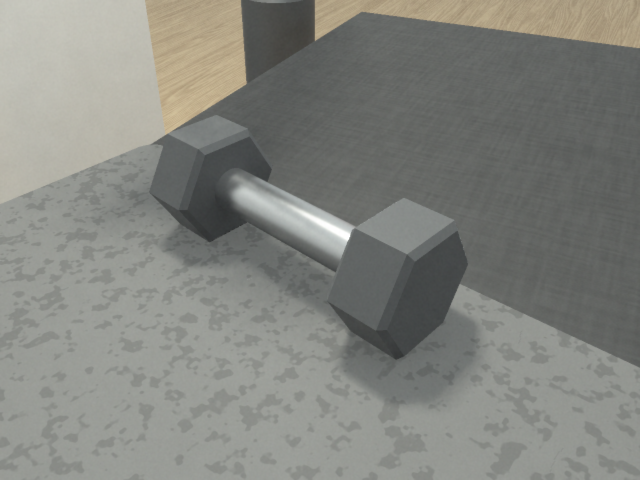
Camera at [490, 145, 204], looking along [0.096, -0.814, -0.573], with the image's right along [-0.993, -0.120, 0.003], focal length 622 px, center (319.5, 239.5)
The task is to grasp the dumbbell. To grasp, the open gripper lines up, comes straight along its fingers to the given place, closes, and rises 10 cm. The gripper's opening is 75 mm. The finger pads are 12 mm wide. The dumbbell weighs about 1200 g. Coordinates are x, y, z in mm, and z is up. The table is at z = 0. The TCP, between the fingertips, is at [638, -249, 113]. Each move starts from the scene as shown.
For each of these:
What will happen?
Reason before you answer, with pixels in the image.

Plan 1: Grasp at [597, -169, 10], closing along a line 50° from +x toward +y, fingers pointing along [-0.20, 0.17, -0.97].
Open fingertips: [151, 217] and [254, 174]
Their height above the table: 10 mm
Way in: clear.
The fingers overlap it by 27 mm from their tips.
They meet a corner or a slope.
That's too steep for friction to hold.
Answer: It slips out as the fingers close.

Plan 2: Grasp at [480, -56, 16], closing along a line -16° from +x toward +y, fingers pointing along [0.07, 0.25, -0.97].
Open fingertips: [317, 309] and [483, 356]
Their height above the table: 16 mm
Way in: clear.
The fingers overlap it by 45 mm from their tips.
Width at the pads: 39 mm
Once gripped, the pads press on it about 15° from head-on.
Weight: about 1200 g
Center of mass: [295, 222]
That's more twist than the pads can resist.
Answer: It swings in the fingers, since they grip too far from its center of mass.
